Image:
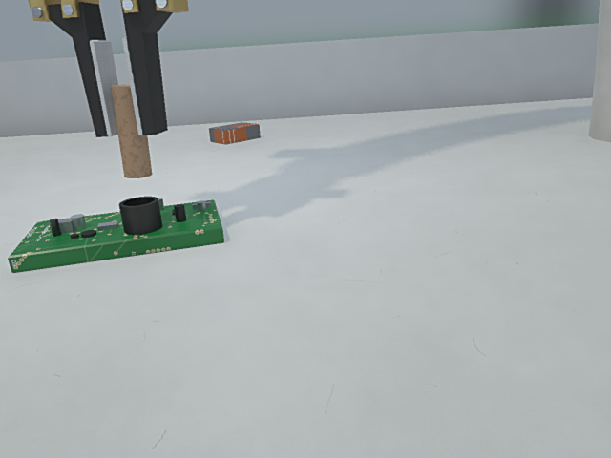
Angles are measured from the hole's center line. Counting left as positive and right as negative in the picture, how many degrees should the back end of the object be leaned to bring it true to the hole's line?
2°
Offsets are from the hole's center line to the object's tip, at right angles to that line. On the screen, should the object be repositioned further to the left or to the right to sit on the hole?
It should be repositioned further to the left.
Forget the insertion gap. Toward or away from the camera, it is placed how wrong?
Too much toward the camera
